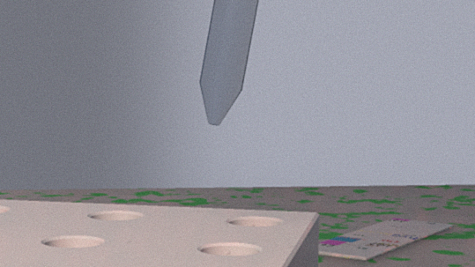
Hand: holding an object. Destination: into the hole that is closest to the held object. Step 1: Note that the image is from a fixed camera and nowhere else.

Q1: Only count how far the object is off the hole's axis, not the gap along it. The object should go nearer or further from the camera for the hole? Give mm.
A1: Nearer, 4.3 mm.
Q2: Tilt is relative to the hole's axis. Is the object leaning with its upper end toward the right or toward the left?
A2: Its upper end is leaning toward the right.
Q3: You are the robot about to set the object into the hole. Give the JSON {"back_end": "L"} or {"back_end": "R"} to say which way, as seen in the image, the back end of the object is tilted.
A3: {"back_end": "R"}
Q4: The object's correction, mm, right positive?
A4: 3.4 mm
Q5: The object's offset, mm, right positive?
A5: -3.4 mm
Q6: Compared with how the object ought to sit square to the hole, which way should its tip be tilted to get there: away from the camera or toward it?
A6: Away from the camera
